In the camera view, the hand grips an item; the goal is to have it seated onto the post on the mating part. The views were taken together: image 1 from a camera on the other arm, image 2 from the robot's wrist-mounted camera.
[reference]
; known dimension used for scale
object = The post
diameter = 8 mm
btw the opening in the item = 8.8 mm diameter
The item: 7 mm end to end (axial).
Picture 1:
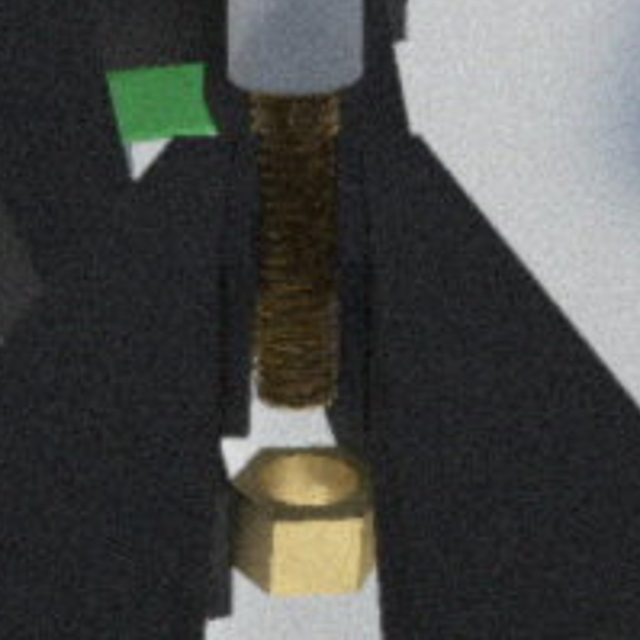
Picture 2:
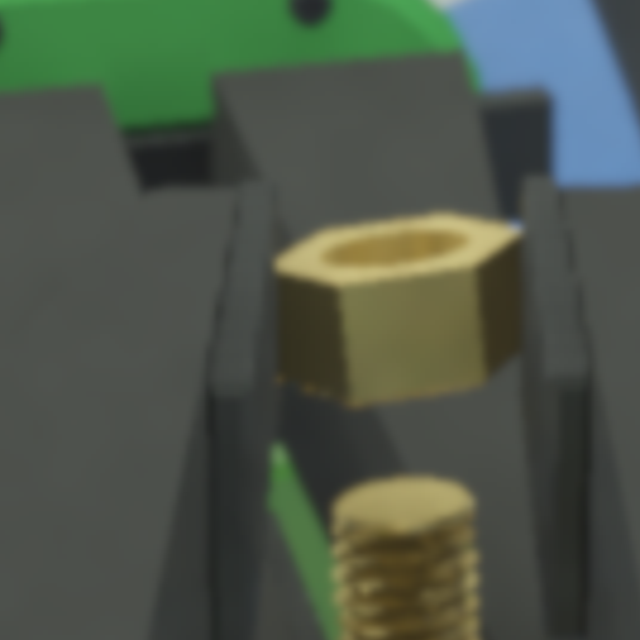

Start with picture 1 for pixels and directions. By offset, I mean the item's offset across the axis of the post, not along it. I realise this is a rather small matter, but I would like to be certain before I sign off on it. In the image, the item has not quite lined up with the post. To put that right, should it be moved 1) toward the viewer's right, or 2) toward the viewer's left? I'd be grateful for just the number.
2
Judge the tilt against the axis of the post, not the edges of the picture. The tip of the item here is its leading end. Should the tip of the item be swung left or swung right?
It should be swung left.
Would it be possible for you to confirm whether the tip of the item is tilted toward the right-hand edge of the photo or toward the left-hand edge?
It is tilted toward the right-hand edge.
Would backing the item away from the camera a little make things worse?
No
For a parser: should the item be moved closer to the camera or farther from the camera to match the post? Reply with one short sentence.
It should be moved farther from the camera.
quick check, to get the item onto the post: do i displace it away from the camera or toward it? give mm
away from the camera, 2.0 mm
